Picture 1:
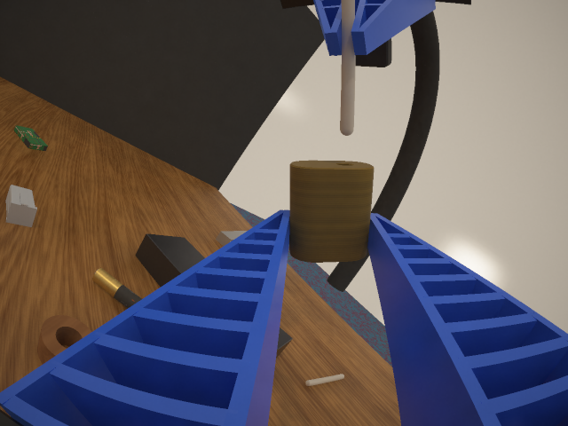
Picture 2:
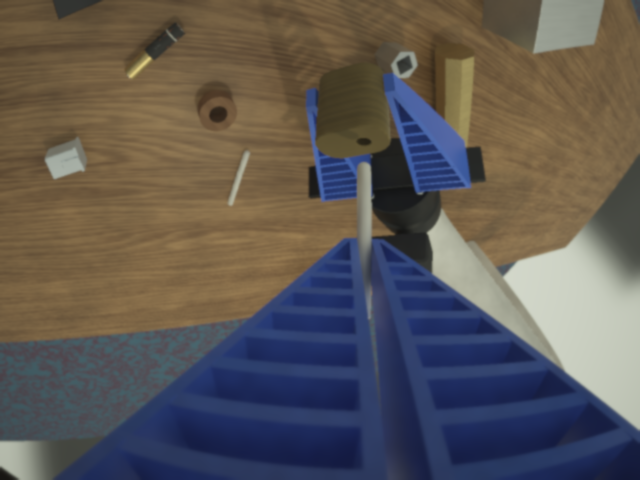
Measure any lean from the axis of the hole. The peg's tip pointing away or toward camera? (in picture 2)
away

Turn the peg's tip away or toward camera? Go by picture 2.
toward

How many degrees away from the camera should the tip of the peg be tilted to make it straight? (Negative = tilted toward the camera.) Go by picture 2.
-2°

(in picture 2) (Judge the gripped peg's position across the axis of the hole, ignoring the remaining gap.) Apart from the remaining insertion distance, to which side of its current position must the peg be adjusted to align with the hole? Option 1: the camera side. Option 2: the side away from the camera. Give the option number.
2

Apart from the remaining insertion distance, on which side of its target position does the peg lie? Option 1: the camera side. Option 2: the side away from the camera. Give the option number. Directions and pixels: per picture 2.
1

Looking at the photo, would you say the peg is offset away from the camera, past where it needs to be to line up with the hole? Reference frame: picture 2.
No
